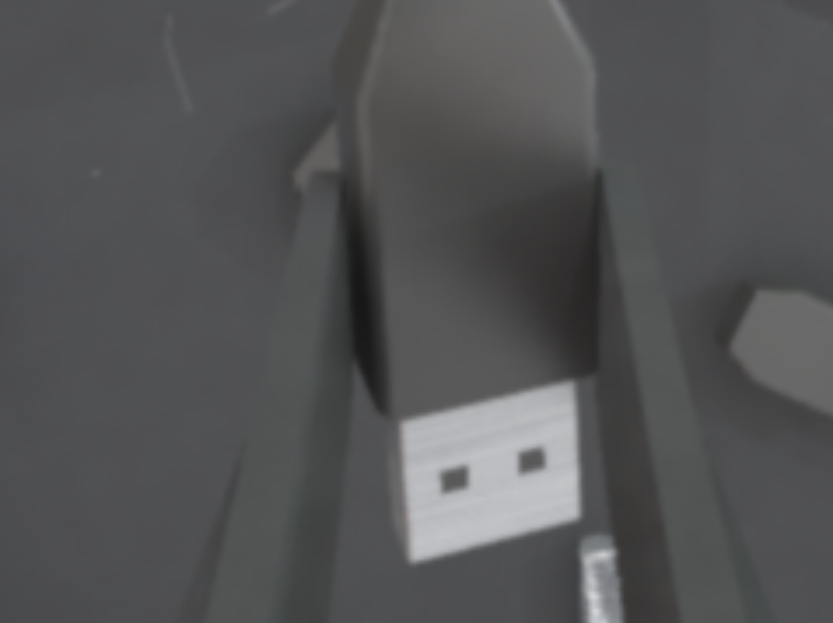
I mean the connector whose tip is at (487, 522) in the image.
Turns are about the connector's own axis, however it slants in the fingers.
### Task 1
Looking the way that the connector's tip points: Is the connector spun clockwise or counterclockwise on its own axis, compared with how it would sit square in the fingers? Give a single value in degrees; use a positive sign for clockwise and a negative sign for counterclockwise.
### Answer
-17
